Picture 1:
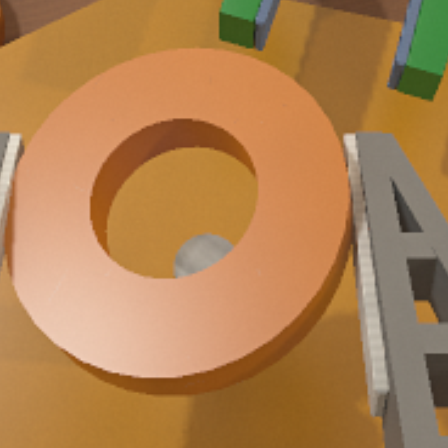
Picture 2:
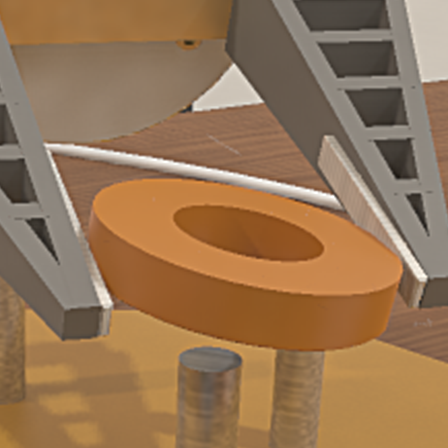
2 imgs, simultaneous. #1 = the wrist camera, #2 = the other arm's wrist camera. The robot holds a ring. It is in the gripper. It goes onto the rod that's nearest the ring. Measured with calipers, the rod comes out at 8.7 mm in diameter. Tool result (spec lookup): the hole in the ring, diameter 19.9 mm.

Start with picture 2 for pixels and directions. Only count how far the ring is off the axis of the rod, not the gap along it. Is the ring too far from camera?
No

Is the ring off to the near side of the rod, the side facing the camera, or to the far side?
near

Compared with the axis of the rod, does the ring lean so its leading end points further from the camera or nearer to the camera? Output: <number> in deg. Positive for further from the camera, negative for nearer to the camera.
-1

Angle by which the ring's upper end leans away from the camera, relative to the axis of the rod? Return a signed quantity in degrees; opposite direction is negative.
1

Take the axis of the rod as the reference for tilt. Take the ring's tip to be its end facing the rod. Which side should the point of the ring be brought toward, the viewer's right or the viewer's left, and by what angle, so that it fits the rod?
The viewer's right, 9°
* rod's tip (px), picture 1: (207, 266)
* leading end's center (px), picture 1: (186, 220)
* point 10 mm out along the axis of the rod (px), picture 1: (204, 239)
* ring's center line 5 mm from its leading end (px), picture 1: (177, 203)
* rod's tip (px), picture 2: (210, 359)
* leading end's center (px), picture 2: (235, 285)
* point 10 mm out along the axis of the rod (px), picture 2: (214, 289)
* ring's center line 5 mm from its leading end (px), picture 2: (244, 250)
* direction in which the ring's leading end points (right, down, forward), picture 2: [-0.20, 0.88, 0.44]
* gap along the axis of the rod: 11.1 mm
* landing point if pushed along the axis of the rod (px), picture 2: (231, 363)
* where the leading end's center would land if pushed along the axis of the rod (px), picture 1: (189, 251)
